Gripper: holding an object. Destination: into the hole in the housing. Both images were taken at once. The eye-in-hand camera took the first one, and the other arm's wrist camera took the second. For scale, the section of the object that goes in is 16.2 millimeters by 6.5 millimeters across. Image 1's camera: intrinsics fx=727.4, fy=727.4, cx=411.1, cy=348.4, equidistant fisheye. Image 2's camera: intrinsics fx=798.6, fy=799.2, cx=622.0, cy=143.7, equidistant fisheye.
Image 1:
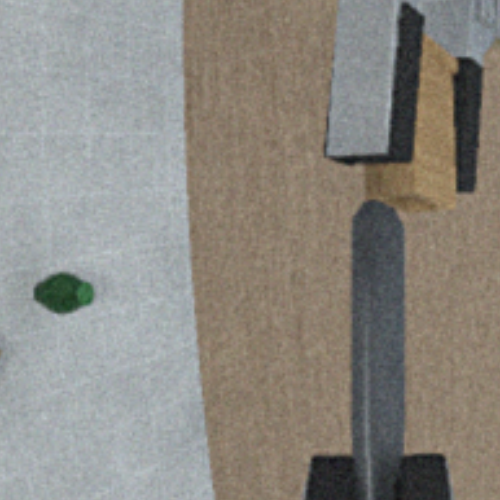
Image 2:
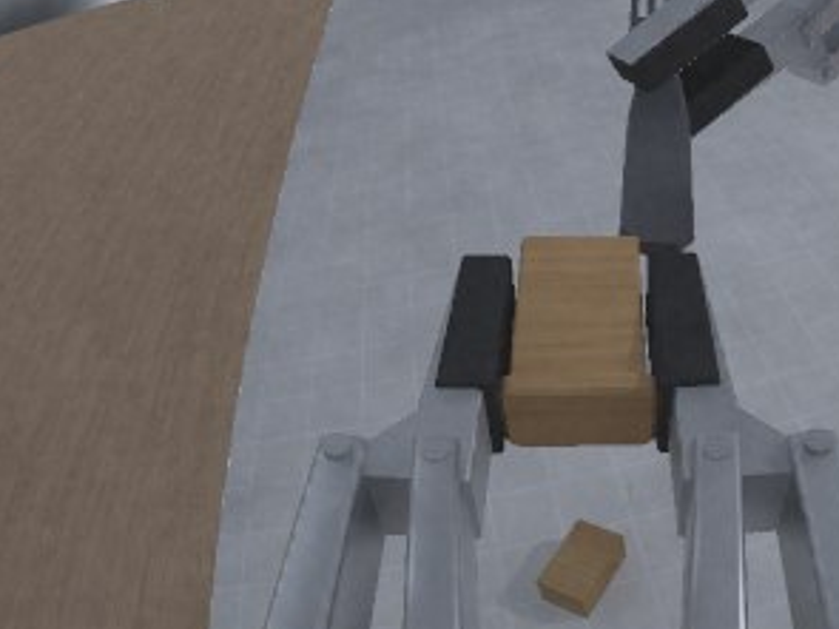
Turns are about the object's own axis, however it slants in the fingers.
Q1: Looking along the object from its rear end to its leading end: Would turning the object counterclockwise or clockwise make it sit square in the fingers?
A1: Clockwise
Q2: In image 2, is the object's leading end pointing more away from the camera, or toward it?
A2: Toward
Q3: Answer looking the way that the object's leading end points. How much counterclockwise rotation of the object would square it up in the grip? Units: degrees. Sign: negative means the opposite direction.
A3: -30.3
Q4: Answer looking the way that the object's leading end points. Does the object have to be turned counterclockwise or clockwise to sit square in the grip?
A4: Clockwise
